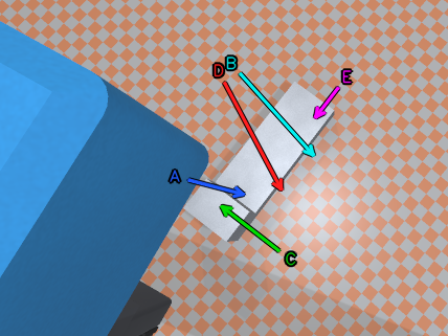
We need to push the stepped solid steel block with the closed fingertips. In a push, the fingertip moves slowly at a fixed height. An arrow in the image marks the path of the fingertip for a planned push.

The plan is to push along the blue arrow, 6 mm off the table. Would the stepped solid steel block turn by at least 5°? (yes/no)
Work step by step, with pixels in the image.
The push goes from (189, 180) to (243, 194).
In the image, it goes mostly right.
The center of mass is at (254, 173).
The push's line passes below the center of mass.
Pushing right, below the center of mass, turns it counterclockwise.
Answer: yes
